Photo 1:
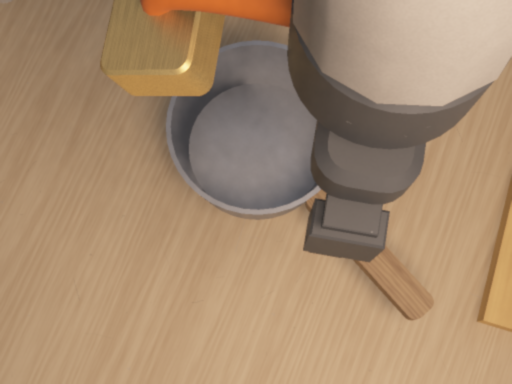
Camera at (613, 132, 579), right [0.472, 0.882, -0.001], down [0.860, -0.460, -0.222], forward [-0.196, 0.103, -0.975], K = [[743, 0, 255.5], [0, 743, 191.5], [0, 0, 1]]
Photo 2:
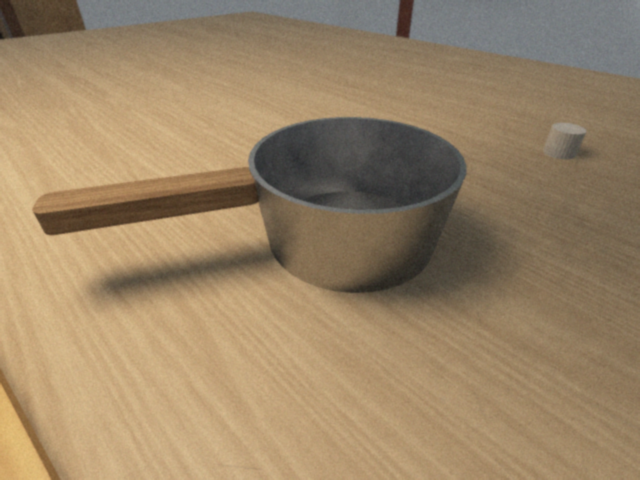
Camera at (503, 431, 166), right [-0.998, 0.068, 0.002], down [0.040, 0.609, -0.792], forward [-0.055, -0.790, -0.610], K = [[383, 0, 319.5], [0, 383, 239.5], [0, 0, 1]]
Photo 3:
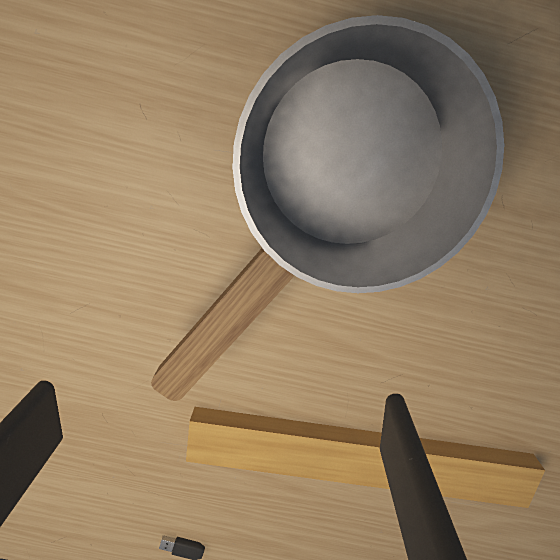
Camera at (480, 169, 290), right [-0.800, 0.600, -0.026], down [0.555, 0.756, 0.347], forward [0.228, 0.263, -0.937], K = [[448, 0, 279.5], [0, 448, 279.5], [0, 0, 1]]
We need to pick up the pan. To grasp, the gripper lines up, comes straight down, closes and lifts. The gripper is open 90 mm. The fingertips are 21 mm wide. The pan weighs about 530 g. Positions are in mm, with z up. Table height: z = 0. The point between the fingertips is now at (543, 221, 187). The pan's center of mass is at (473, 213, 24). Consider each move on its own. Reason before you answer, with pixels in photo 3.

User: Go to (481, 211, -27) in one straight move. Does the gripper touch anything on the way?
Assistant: Path of the gripper's tip: (220, 417) to (327, 166)
Height above the table: 187 mm to -27 mm
After 181 mm, a finger hits the pan at (235, 184).
Answer: Yes

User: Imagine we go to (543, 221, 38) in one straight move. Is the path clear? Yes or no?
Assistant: Path of the gripper's tip: (220, 417) to (258, 256)
Height above the table: 187 mm to 38 mm
After 126 mm, a finger hits the pan at (340, 290).
Answer: No

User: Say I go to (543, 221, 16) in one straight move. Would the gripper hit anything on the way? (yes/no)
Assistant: Path of the gripper's tip: (220, 417) to (260, 246)
Height above the table: 187 mm to 16 mm
After 125 mm, a finger hits the pan at (340, 290).
Answer: yes
